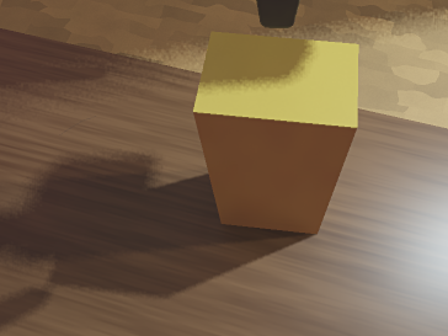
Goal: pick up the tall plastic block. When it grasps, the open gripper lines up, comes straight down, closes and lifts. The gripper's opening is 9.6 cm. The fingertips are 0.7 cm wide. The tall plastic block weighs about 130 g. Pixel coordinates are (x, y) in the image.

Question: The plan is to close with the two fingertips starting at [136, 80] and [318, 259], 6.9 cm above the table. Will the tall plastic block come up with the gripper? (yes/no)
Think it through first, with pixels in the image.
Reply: Way in: clear.
The fingers overlap it by 2.8 cm from their tips.
They meet a corner or a slope.
That's too steep for friction to hold.
Answer: no
